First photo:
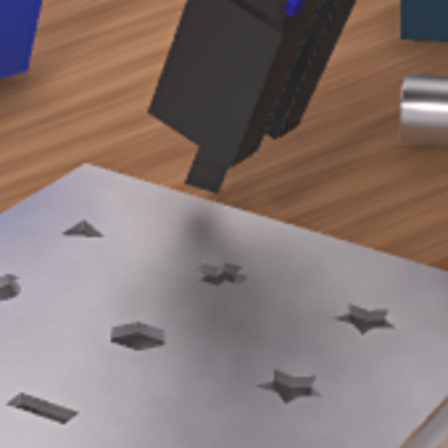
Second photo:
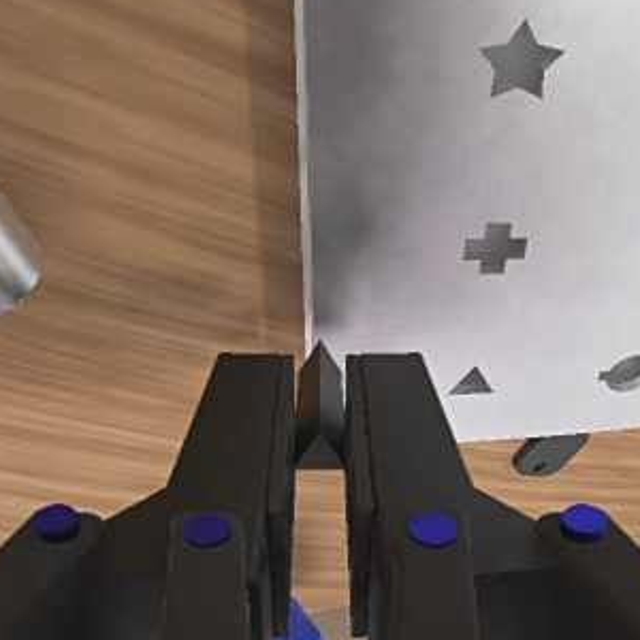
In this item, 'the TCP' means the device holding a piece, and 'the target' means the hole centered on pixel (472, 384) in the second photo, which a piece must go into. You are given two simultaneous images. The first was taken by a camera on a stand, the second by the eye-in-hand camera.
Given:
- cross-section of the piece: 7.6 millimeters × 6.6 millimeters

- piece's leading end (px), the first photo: (201, 183)
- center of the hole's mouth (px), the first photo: (83, 230)
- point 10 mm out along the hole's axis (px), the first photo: (85, 185)
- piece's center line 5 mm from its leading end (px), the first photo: (208, 164)
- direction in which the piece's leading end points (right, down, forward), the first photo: [-0.38, 0.71, 0.60]
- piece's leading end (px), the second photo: (319, 361)
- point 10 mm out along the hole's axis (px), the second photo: (480, 425)
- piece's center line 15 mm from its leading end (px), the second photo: (319, 407)
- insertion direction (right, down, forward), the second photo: [-0.01, -0.57, 0.82]
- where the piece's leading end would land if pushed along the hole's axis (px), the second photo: (319, 346)
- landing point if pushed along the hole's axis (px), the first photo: (200, 199)

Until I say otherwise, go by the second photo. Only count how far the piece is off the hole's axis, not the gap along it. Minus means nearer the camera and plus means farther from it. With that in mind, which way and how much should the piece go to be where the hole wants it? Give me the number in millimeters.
+15.4 mm

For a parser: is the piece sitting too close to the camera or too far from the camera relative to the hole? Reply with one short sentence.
It is too close to the camera.

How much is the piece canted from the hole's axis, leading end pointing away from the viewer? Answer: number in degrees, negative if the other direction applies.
18

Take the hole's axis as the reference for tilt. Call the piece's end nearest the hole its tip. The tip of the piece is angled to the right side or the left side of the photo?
It is angled to the left side.

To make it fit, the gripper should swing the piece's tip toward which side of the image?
Right

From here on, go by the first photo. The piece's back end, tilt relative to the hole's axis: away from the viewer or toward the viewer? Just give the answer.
toward

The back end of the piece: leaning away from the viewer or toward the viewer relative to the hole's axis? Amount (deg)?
toward, 8°
